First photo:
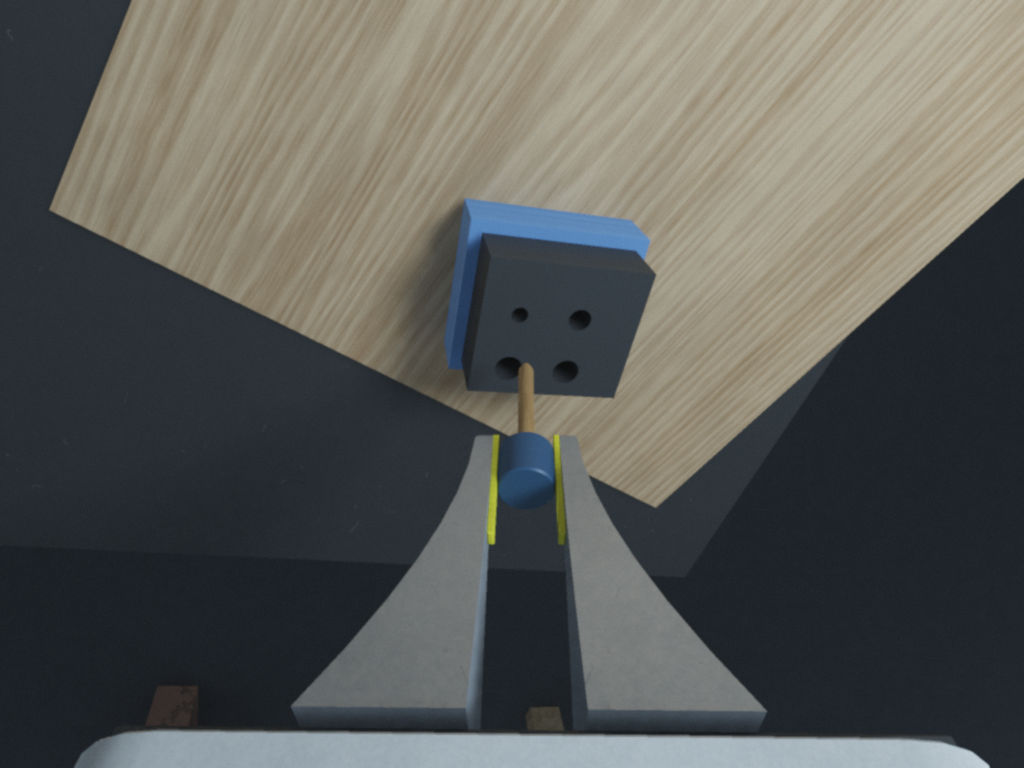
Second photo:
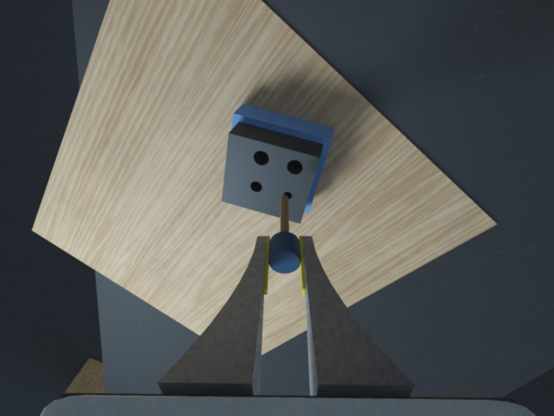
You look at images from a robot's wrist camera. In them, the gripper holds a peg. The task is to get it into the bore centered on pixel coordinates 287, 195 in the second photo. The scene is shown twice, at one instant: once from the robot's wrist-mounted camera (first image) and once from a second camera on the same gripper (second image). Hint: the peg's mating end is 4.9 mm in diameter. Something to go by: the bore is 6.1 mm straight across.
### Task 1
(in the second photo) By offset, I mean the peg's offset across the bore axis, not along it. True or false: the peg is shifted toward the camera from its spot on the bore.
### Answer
True
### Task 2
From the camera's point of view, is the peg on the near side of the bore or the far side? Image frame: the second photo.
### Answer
The near side.
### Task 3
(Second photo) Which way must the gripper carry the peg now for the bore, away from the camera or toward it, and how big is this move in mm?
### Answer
Away from the camera, 10 mm.
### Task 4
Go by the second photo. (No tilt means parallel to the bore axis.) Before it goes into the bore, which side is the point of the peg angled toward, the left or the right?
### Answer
It's angled toward the left.
